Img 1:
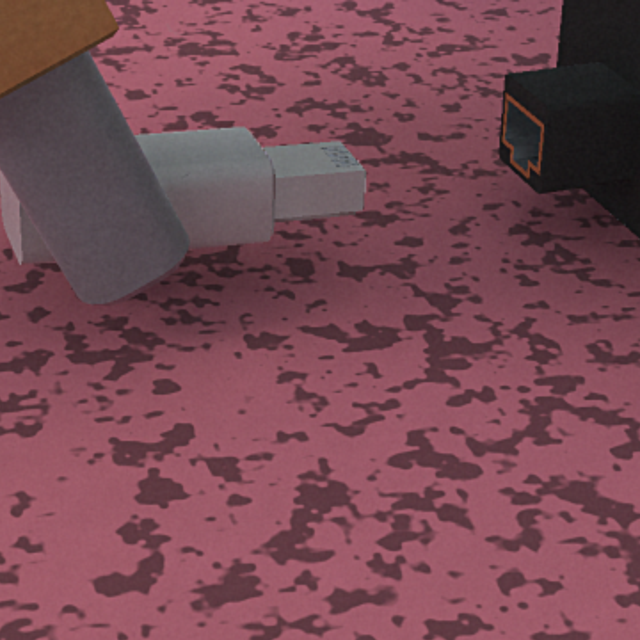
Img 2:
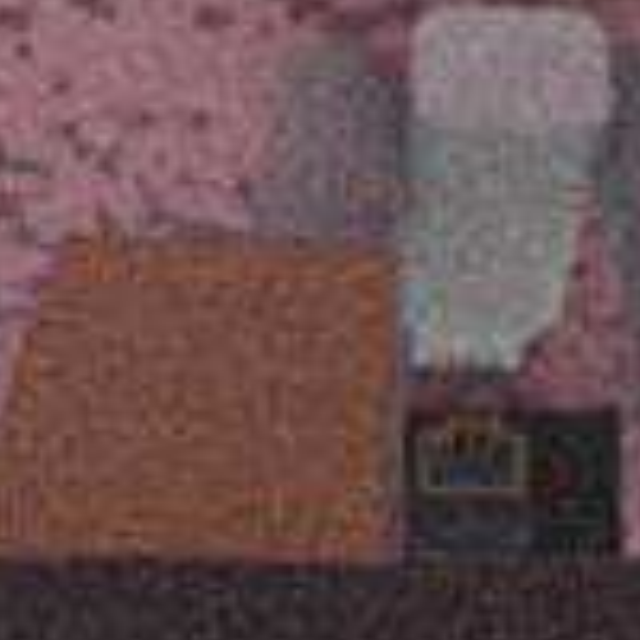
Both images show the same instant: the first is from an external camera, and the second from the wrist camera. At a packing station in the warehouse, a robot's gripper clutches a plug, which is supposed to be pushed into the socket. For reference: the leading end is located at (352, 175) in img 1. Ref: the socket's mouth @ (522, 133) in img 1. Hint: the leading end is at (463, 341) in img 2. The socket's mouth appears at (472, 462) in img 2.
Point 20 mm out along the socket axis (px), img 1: (408, 149)
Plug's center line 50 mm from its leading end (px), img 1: (25, 204)
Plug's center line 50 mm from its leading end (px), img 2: (509, 82)
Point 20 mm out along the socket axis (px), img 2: (480, 395)
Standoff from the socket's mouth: 30 mm
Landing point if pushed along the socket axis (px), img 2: (453, 449)
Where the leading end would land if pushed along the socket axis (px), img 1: (528, 150)
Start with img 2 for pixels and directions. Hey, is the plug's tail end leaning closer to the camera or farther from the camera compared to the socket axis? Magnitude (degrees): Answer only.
Closer, 2°
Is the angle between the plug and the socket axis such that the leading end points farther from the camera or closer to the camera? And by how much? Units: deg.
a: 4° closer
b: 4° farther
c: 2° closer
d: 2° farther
d
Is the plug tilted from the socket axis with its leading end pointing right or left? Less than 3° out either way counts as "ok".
ok
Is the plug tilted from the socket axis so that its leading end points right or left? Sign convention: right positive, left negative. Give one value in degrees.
-2
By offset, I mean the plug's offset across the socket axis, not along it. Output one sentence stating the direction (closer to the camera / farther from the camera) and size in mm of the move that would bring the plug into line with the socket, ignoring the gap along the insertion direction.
Move it 2 mm closer to the camera.
